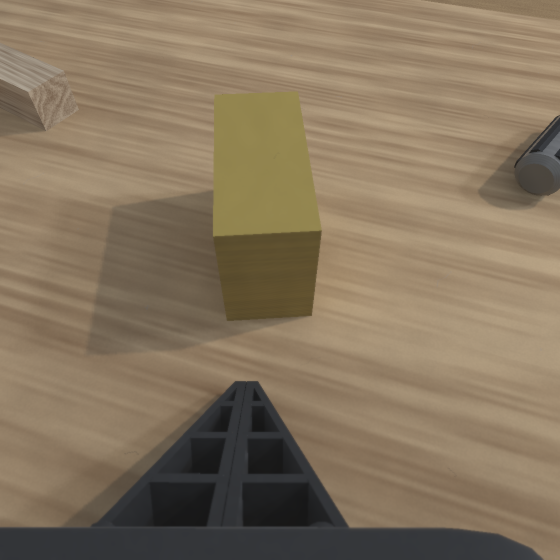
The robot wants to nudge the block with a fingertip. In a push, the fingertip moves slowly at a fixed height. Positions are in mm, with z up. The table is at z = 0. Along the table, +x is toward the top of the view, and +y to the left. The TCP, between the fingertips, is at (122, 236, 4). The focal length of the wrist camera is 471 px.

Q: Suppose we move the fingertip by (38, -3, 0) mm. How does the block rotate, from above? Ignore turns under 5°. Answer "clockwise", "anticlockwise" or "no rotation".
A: no rotation
